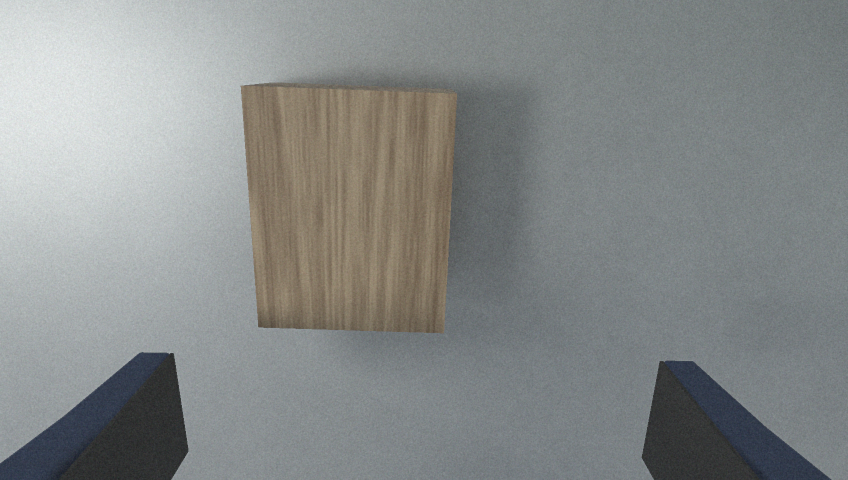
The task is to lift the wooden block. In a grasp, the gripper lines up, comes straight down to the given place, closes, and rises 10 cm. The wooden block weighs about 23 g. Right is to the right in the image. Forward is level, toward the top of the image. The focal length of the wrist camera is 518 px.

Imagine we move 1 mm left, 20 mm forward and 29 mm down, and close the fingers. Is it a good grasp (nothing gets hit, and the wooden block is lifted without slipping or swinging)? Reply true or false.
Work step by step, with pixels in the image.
Open fingertips: (219, 249) and (602, 256)
Their height above the table: 7 mm
Way in: clear.
The fingers overlap it by 14 mm from their tips.
Width at the pads: 38 mm
Once gripped, the pads press on it head-on.
Weight: about 23 g
Center of mass: (356, 205), 12 mm horizontally from the middle of where it's gripped
The pads can hold that.
Answer: true

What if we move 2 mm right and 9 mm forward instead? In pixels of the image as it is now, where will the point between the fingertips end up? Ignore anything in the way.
(429, 364)
